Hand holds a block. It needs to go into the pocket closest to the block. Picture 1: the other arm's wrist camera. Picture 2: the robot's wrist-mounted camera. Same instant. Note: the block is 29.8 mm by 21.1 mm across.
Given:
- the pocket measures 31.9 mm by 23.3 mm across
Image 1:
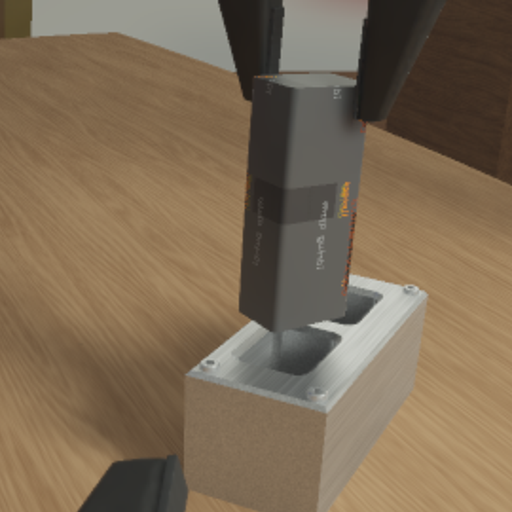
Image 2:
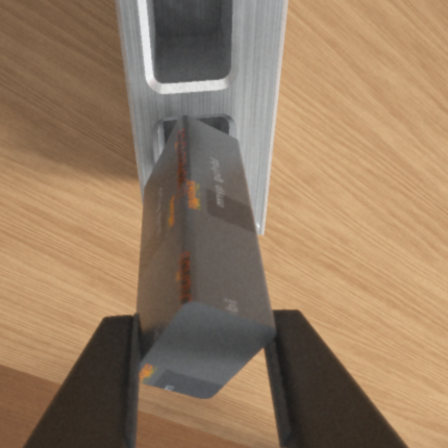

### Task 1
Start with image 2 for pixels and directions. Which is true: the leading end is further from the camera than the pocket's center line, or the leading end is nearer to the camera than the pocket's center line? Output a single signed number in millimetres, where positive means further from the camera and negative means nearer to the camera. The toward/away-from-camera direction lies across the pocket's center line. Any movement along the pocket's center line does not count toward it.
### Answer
-5.3
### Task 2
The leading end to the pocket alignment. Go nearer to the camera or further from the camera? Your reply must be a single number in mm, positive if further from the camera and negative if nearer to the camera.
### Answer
+5.3
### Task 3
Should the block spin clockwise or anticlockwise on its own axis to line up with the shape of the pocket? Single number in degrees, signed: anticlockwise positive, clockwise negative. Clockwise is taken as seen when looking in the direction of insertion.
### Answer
+30
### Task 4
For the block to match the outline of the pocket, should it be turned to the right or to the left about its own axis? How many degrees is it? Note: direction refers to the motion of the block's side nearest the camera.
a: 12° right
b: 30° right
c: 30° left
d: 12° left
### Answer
c
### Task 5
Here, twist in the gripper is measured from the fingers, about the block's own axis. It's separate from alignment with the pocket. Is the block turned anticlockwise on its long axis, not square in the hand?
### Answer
no
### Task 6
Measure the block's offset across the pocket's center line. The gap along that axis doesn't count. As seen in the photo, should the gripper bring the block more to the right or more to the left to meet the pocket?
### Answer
It should bring it more to the right.
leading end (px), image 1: [291, 312]
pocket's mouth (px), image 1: [288, 345]
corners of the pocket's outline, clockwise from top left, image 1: [233, 356], [275, 320], [339, 336], [302, 374]
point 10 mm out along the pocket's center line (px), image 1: [290, 317]
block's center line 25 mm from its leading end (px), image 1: [298, 239]
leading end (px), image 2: [190, 168]
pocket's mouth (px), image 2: [194, 167]
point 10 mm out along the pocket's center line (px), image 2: [195, 183]
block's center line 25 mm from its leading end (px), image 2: [192, 214]
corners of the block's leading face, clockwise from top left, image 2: [181, 112], [243, 141], [197, 214], [141, 192]
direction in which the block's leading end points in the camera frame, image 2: [0.01, -0.75, 0.66]
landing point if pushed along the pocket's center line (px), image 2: [189, 153]
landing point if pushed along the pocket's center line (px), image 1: [289, 338]
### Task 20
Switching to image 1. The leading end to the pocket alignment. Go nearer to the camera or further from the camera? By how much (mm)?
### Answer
nearer, 5.6 mm
